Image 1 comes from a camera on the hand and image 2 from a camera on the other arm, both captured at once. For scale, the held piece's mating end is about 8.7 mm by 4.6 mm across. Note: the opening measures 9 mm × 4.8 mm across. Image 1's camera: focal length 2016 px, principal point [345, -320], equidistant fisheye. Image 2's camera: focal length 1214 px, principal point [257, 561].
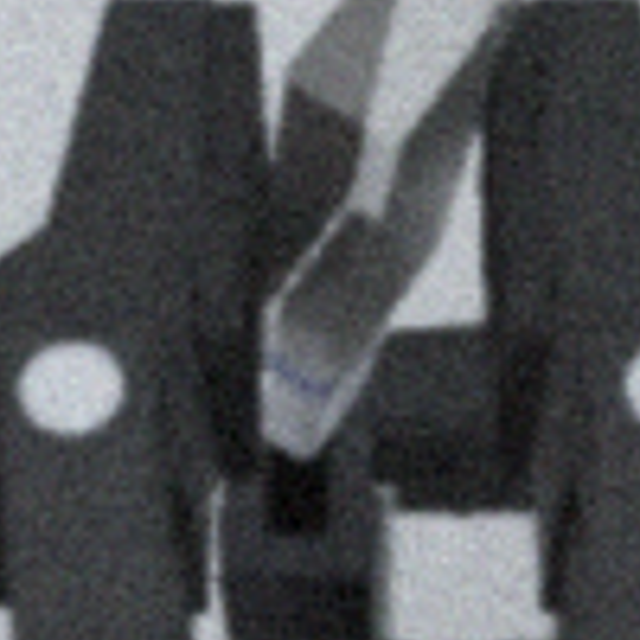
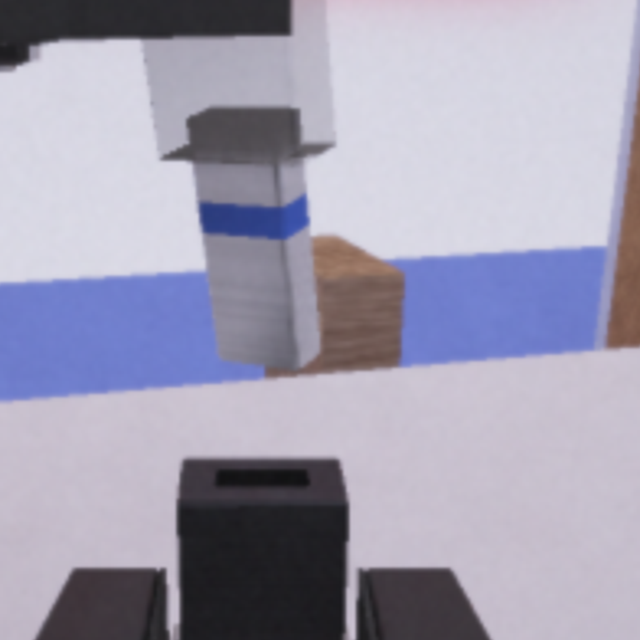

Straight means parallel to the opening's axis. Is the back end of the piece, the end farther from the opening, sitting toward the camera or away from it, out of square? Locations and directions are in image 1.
Toward the camera
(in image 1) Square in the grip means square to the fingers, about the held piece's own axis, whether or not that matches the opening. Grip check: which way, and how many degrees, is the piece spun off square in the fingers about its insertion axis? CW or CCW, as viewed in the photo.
CW 32°
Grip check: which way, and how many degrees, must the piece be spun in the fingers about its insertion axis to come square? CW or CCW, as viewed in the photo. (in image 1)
CCW 32°
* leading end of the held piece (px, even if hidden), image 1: [313, 400]
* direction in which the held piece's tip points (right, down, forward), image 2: [0.11, 0.84, 0.54]
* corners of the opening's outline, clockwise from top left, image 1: [267, 431], [330, 431], [329, 537], [263, 536]
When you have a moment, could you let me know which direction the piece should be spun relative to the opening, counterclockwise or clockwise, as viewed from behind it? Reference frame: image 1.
Counterclockwise
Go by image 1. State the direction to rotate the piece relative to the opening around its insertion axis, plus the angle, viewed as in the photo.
counterclockwise, 32°
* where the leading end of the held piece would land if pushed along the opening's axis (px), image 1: [317, 476]
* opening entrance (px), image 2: [261, 478]
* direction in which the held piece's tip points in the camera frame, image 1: [-0.11, 0.67, 0.74]
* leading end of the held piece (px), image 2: [269, 355]
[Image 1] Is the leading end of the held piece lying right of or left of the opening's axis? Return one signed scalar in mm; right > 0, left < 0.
1.5
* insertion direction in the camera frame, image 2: [0.00, 0.90, 0.43]
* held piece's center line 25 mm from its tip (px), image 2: [236, 61]
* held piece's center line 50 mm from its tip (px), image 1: [410, 25]
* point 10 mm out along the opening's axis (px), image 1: [293, 423]
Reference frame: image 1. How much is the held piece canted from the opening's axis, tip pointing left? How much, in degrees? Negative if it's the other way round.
6
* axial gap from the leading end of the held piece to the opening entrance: 12.4 mm
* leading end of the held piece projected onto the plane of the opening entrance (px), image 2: [268, 484]
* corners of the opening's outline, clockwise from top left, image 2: [215, 469], [307, 468], [310, 487], [214, 488]
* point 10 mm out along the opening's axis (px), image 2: [262, 376]
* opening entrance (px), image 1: [297, 483]
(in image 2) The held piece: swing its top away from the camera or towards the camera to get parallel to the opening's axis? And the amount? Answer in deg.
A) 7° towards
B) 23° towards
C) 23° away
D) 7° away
D
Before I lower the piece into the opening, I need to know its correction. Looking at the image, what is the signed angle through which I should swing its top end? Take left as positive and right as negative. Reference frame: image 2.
-6°
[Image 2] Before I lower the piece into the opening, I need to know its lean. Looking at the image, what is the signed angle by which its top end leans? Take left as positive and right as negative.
6°
